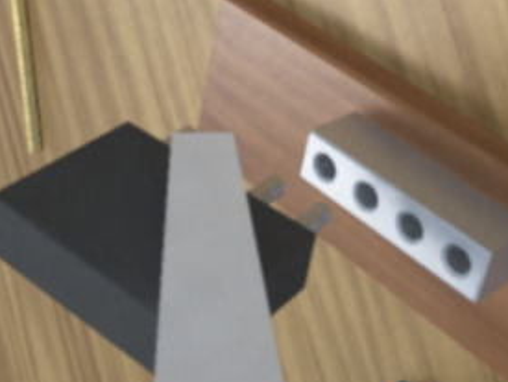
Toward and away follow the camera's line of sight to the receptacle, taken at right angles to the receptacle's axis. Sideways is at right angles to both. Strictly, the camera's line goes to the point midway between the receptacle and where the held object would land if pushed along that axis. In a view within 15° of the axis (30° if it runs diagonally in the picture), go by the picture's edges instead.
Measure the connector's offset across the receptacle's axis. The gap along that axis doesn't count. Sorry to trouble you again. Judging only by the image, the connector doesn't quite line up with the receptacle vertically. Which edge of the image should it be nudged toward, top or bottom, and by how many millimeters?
Bottom, 13 mm
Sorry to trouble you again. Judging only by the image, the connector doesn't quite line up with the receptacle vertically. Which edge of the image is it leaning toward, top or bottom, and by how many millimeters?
Top, 13 mm
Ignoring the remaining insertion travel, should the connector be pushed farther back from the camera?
No.
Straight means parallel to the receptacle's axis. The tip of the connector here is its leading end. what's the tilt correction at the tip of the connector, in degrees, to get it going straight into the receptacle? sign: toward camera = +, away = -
+6°
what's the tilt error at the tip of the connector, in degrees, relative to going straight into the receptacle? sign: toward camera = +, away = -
-6°
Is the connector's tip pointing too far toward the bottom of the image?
No
